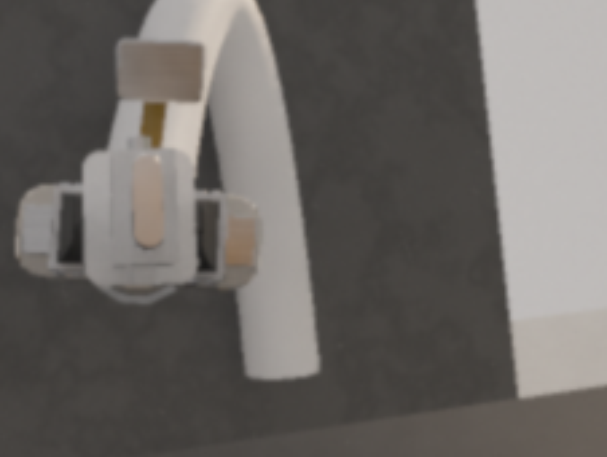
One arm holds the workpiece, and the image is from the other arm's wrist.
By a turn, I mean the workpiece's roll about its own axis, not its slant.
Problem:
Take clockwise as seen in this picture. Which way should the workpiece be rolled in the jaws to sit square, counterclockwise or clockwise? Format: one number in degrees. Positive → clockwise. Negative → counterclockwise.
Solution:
5
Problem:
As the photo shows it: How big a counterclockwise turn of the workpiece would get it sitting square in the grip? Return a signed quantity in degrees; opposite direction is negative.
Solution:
-5
